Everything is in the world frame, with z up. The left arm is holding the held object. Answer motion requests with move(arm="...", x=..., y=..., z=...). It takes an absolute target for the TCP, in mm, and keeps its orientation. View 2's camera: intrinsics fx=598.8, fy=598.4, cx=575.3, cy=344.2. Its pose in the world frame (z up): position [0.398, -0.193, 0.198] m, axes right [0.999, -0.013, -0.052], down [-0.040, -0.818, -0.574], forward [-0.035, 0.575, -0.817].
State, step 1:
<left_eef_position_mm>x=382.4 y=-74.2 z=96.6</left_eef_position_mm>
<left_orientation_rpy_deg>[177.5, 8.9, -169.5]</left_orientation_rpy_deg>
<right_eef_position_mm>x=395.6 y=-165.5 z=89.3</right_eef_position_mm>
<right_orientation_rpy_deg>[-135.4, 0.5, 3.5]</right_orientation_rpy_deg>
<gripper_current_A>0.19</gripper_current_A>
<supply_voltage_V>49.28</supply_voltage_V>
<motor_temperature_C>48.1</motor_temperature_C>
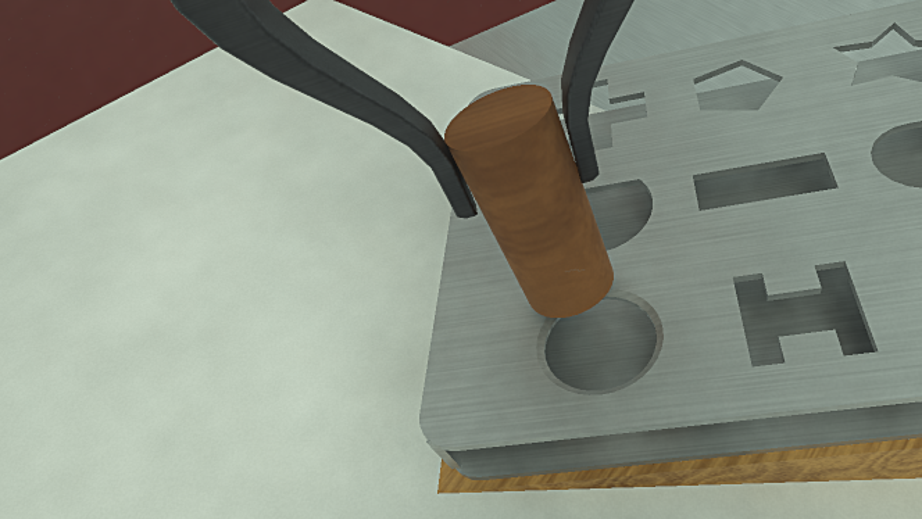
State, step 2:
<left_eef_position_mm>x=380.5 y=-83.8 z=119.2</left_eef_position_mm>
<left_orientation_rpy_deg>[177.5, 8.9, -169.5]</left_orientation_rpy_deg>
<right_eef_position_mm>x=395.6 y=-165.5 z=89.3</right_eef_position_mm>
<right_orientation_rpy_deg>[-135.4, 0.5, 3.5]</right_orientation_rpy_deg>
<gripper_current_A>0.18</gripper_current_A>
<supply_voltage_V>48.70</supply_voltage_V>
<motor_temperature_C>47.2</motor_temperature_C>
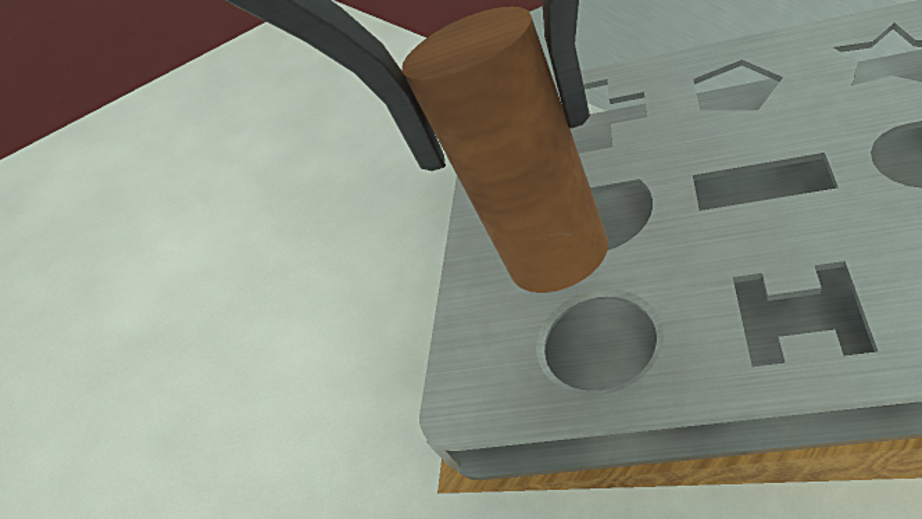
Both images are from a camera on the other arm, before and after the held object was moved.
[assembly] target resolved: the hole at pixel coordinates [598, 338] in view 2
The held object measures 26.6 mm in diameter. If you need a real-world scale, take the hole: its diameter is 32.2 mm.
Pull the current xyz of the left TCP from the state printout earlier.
x=380.5 y=-83.8 z=119.2
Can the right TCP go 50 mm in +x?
move(arm="right", x=445.6, y=-165.5, z=89.3)
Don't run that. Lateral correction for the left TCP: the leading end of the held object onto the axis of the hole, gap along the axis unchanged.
move(arm="left", x=385.9, y=-92.6, z=120.1)
